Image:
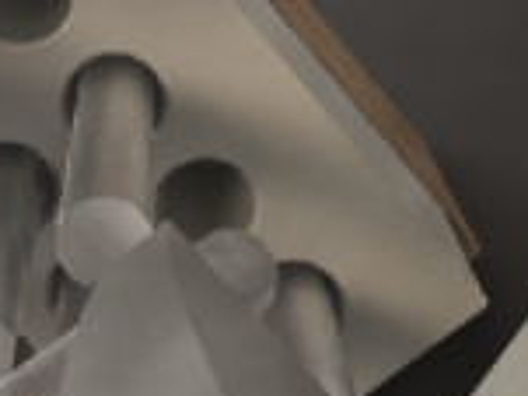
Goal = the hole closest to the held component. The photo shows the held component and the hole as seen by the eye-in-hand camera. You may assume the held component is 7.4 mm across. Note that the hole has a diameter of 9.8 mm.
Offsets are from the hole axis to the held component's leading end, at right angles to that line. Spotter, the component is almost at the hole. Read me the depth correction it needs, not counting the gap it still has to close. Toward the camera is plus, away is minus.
-5 mm

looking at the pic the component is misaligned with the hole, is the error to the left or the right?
to the right

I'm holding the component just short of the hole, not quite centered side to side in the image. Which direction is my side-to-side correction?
Leftward.

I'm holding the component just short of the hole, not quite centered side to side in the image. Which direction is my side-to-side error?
Rightward.
